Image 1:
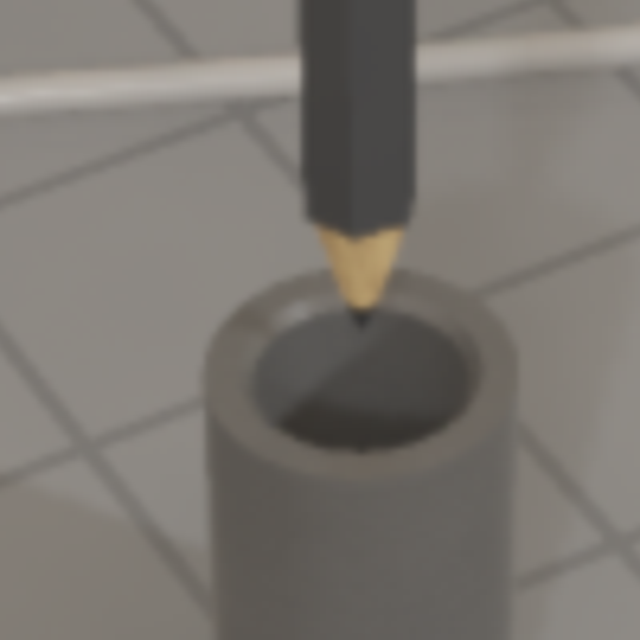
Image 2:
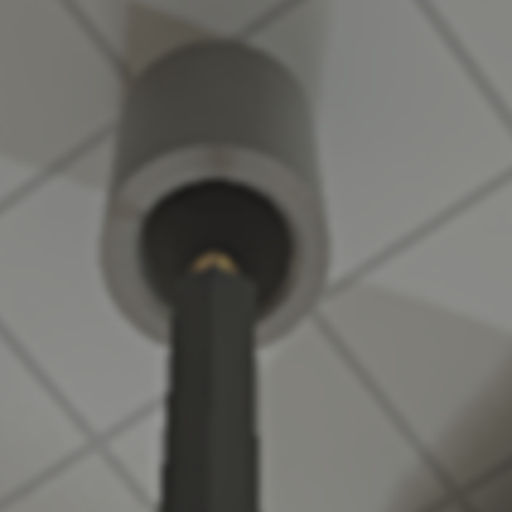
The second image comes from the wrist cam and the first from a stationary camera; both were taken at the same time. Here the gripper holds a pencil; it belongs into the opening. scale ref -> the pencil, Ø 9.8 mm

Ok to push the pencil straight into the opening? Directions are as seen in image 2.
Yes. It's lined up and straight, so slide it straight in.
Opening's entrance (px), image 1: (360, 369)
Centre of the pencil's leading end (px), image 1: (361, 324)
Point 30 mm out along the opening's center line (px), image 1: (357, 83)
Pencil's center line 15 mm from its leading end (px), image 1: (360, 183)
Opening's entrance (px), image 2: (214, 254)
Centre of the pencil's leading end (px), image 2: (214, 256)
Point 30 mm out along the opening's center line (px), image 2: (213, 366)
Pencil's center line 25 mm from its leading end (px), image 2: (212, 351)
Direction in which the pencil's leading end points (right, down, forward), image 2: [0.08, -0.40, 0.91]
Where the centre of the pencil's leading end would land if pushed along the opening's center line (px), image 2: (214, 243)
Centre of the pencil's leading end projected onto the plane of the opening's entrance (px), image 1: (362, 359)
